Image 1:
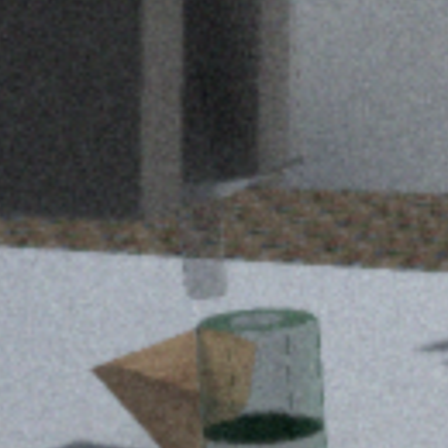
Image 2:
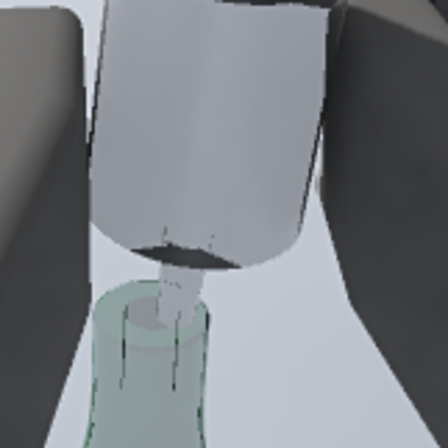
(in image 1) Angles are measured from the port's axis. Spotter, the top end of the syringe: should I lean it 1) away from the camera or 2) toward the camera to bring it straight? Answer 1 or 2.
1
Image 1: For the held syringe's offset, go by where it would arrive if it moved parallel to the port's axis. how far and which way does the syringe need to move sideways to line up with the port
4.2 mm right
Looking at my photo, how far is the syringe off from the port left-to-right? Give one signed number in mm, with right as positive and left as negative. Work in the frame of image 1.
-4.2 mm
